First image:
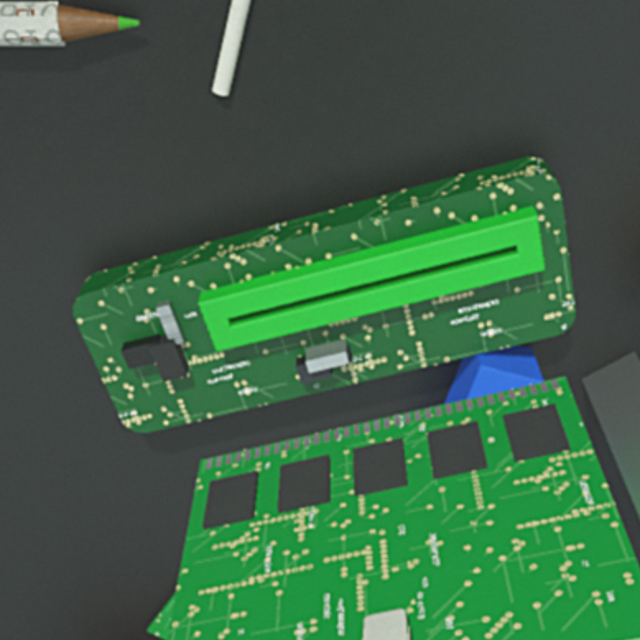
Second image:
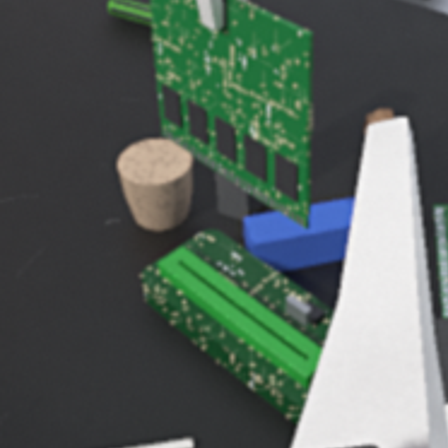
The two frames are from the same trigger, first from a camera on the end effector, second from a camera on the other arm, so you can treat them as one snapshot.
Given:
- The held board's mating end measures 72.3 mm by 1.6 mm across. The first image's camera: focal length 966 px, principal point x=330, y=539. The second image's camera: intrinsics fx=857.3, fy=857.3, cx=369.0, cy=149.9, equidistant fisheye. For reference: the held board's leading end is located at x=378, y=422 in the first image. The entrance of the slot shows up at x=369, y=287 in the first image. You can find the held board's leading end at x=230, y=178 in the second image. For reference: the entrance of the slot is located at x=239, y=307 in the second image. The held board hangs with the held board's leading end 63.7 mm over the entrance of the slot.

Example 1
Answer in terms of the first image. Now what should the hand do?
It's lined up and straight, so push it straight in.
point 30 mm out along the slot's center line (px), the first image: x=373, y=343
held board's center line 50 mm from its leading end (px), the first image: x=390, y=594
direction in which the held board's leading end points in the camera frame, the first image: [0.00, -0.62, 0.78]
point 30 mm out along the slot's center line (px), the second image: x=235, y=251
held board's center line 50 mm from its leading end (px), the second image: x=224, y=49
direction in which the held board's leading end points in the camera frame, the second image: [-0.05, 0.80, 0.59]
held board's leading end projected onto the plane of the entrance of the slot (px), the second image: x=240, y=307
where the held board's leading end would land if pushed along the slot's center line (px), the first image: x=368, y=287
